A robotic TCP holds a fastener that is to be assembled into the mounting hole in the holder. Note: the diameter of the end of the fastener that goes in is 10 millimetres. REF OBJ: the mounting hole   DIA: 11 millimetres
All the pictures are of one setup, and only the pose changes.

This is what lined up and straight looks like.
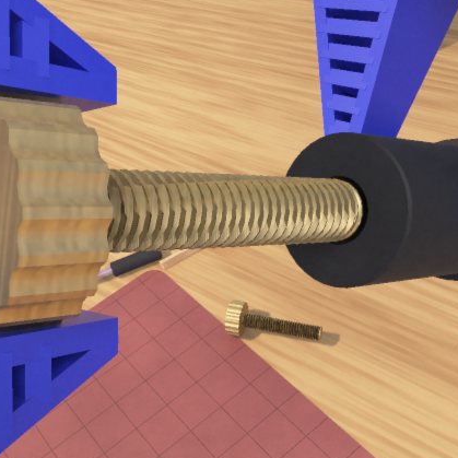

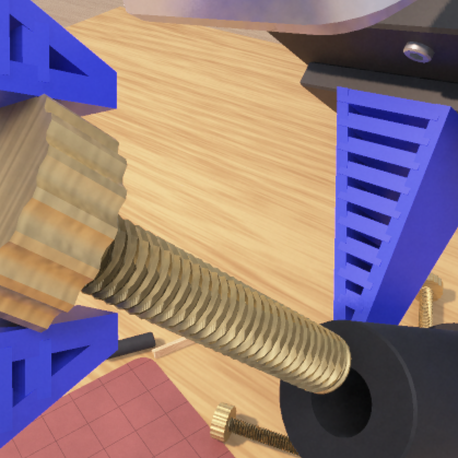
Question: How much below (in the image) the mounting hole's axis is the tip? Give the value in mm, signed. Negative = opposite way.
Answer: -5.6
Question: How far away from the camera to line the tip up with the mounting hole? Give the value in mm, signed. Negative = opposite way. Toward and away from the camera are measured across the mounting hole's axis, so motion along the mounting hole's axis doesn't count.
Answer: -0.5
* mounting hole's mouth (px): (340, 400)
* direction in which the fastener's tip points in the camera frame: [0.71, 0.40, 0.57]
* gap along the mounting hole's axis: 2.7 mm

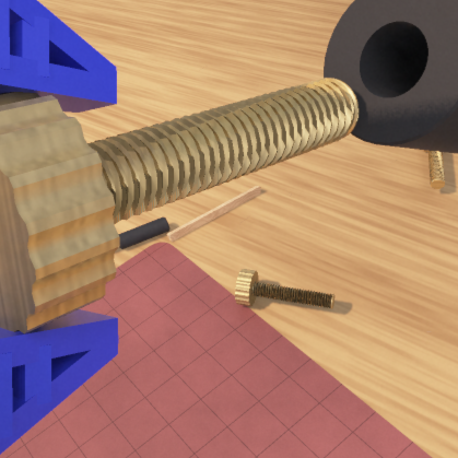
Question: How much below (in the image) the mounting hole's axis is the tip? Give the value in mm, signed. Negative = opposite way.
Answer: 8.7
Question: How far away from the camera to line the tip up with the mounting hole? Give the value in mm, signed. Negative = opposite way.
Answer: -6.8
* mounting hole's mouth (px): (392, 60)
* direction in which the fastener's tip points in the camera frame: [0.75, -0.29, 0.59]
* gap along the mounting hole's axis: 1.4 mm

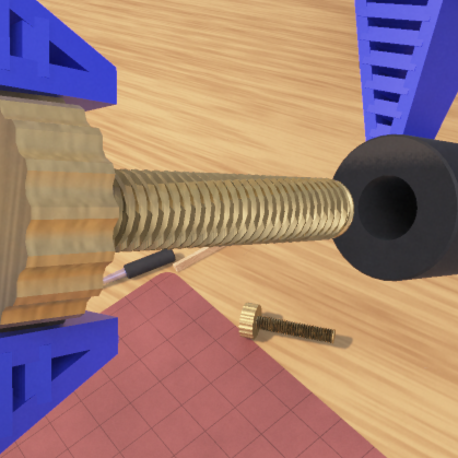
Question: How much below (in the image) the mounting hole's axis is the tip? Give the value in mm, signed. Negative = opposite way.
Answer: 0.4
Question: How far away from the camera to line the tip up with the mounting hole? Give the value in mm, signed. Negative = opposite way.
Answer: -3.1
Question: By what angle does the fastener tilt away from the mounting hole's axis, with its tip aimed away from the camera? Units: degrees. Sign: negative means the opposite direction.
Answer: 2
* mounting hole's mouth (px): (386, 207)
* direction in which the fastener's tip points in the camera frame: [0.75, -0.02, 0.66]
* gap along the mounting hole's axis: 11.7 mm

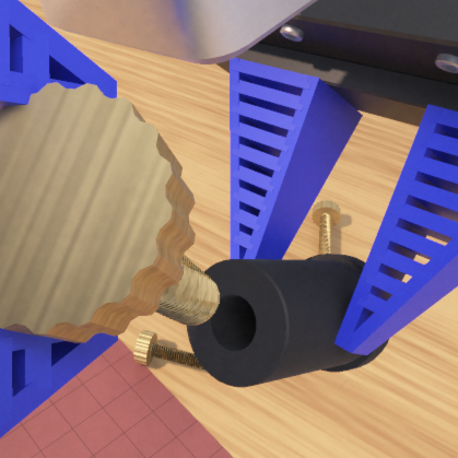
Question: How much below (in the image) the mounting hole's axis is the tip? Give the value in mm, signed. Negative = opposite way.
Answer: -5.0
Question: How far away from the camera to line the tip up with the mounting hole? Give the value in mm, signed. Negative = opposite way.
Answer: 1.1
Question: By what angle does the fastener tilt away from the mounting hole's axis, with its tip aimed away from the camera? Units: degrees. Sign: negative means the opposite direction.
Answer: 28
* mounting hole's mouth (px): (232, 322)
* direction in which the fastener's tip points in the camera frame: [0.27, 0.26, 0.93]
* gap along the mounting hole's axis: 12.6 mm

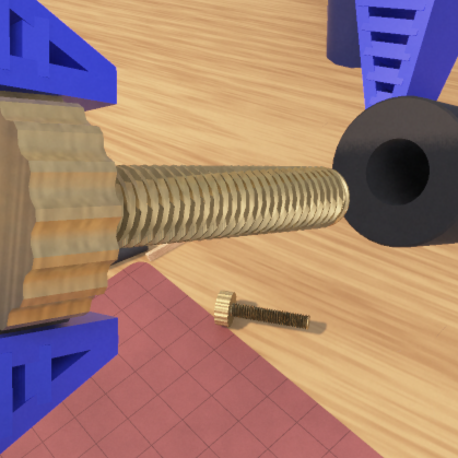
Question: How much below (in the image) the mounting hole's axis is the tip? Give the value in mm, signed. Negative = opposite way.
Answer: 4.6
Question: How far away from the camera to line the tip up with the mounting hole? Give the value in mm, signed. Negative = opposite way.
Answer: -6.9
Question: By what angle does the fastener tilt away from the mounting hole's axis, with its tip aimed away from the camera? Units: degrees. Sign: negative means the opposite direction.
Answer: 0
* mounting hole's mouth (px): (396, 172)
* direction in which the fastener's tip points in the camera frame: [0.74, -0.05, 0.67]
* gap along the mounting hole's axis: 9.8 mm
